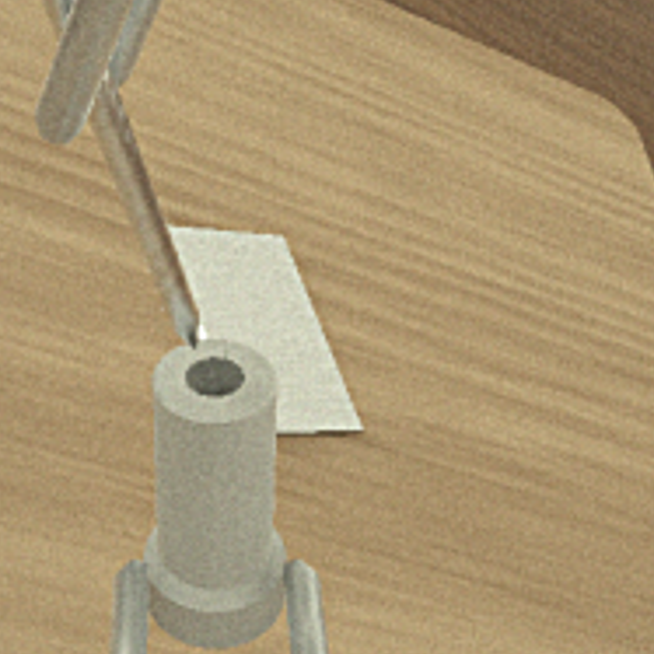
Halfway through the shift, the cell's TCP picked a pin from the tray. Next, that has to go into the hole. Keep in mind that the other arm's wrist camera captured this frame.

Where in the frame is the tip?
(195, 347)

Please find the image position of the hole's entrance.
(214, 376)

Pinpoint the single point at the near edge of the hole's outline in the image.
(215, 396)

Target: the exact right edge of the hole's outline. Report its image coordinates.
(244, 376)

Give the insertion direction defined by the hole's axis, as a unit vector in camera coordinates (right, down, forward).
[0.02, 0.84, 0.54]

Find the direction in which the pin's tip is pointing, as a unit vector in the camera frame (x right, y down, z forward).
[0.23, 0.66, 0.71]

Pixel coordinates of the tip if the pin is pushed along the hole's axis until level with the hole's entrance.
(195, 371)

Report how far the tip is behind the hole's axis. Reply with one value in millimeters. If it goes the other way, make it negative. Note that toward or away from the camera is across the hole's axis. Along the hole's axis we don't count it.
1

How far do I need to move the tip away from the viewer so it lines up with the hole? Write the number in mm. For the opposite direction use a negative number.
-1

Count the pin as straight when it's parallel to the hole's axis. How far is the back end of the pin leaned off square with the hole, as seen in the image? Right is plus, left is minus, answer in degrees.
-12°

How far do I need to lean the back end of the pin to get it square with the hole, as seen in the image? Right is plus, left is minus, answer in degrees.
12°

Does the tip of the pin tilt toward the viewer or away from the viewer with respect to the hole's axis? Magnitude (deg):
14 degrees away

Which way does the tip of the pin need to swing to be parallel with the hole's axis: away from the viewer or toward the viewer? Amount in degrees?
14 degrees toward

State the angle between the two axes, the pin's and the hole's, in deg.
19
